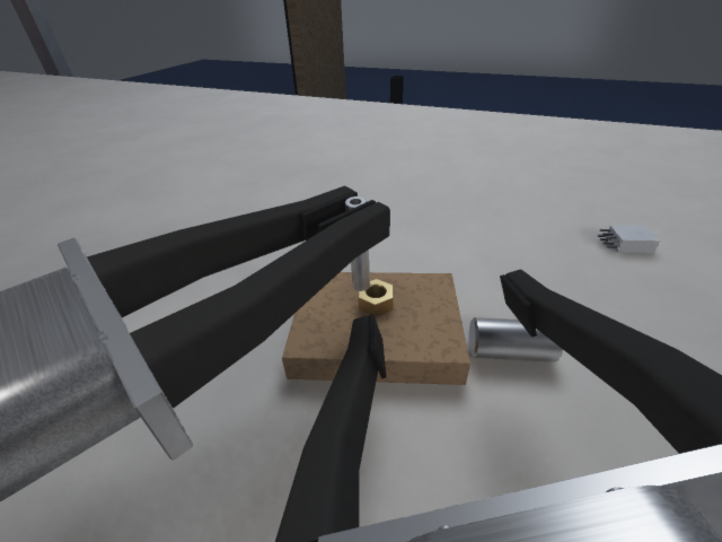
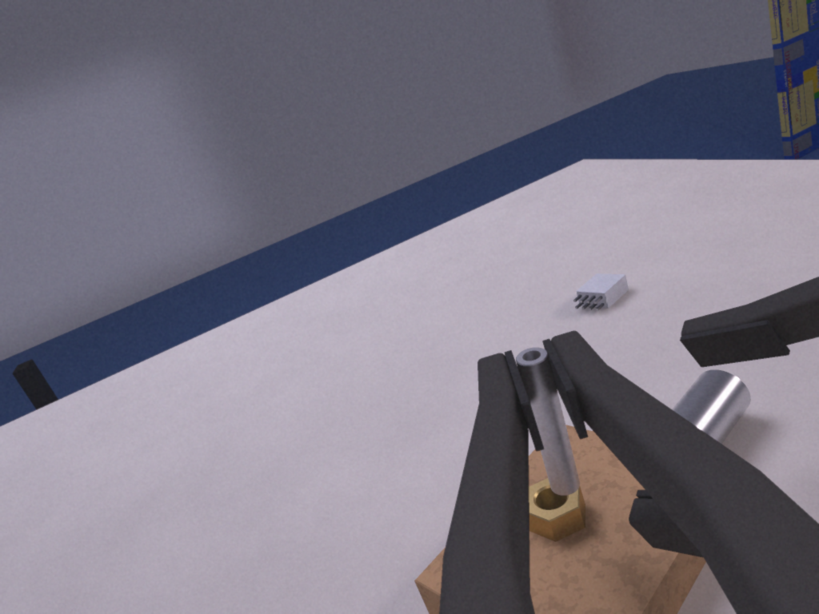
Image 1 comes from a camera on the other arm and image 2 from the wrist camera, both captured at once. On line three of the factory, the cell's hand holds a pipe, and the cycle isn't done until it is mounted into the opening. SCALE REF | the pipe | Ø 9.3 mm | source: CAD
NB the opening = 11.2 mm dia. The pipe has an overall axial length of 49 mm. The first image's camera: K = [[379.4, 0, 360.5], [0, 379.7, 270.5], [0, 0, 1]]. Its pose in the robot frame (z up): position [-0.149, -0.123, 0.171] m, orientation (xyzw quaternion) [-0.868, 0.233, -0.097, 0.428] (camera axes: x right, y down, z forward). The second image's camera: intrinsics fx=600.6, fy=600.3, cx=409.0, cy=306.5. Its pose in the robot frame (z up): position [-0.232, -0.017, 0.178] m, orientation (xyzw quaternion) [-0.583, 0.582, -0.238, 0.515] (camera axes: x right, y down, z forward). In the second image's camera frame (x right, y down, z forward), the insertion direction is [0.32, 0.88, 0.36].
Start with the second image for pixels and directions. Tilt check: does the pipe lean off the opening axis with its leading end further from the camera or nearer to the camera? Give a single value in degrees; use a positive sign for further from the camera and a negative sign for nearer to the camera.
2.8

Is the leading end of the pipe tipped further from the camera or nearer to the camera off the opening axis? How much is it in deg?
2.8° further

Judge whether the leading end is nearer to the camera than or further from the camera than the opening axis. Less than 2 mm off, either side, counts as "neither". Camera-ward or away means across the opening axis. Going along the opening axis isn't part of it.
nearer

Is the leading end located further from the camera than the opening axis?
no
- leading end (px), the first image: [361, 284]
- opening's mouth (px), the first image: [375, 291]
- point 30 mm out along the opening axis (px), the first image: [375, 248]
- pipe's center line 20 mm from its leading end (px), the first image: [359, 254]
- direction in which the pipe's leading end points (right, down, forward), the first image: [0.05, 0.75, 0.65]
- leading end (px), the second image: [565, 484]
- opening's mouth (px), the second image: [550, 497]
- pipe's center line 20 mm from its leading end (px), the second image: [552, 435]
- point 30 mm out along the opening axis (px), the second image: [529, 428]
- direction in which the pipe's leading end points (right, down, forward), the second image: [0.30, 0.86, 0.40]
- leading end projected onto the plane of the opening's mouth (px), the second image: [576, 524]
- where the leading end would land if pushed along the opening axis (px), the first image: [362, 308]

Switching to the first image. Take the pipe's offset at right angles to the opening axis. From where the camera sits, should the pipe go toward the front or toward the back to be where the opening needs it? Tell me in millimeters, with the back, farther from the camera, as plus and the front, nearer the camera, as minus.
+14 mm
